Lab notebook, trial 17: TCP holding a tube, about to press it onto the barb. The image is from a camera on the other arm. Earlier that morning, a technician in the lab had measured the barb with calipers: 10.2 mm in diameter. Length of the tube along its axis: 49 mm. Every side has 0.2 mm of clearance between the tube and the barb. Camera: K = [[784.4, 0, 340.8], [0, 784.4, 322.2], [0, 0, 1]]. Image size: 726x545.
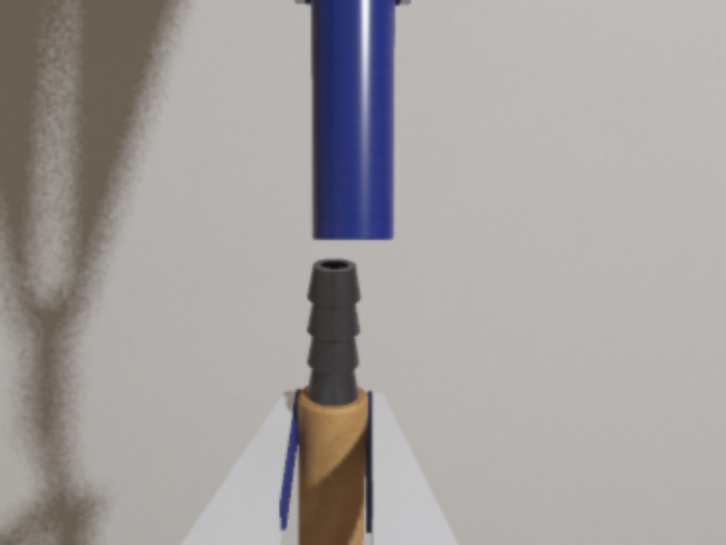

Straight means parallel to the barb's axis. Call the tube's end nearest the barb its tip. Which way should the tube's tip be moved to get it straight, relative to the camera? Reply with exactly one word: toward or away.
away

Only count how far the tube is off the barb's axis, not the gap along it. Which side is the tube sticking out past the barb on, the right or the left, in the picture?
right

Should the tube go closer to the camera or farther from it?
Farther
